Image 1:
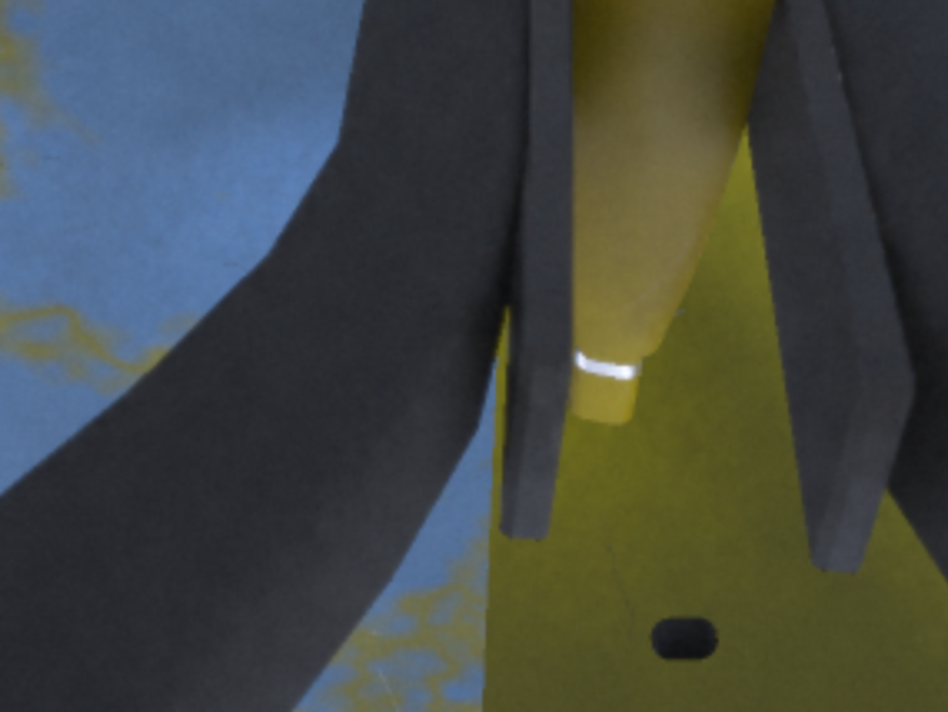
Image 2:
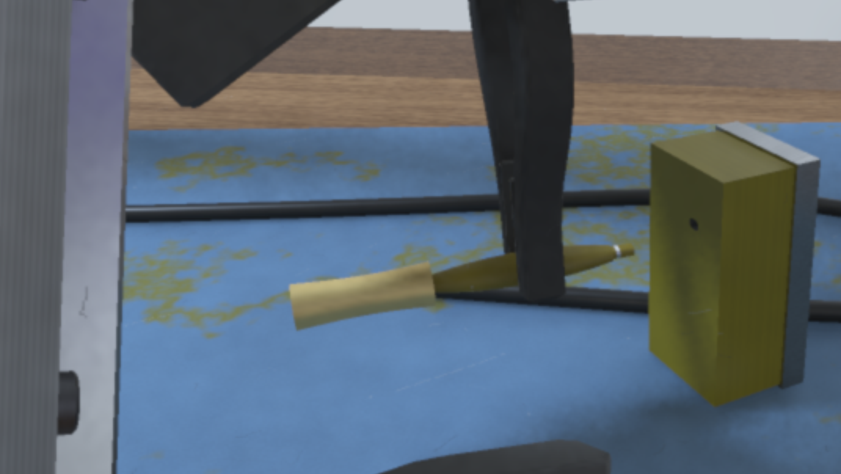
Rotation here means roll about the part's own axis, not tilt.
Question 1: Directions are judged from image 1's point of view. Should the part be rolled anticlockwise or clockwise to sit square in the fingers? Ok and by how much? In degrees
anticlockwise, 7°
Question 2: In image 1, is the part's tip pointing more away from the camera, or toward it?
away
